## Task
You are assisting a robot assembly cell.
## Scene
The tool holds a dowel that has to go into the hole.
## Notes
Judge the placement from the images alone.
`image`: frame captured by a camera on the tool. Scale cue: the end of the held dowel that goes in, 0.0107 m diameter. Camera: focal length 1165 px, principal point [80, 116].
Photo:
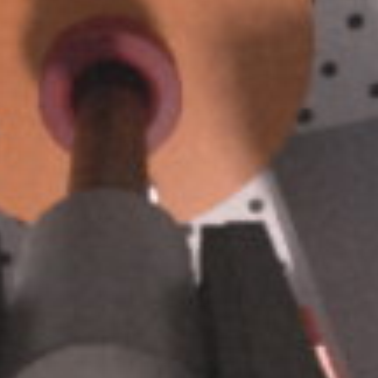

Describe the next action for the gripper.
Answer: It's lined up and straight, so push it straight in.
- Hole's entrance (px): [110, 100]
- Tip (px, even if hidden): [111, 115]
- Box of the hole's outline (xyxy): [69, 61, 152, 139]
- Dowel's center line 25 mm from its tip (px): [109, 176]
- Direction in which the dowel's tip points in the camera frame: [0.04, -0.33, 0.94]
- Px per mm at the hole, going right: 6.4
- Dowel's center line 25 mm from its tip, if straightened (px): [115, 182]
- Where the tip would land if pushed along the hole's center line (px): [110, 99]
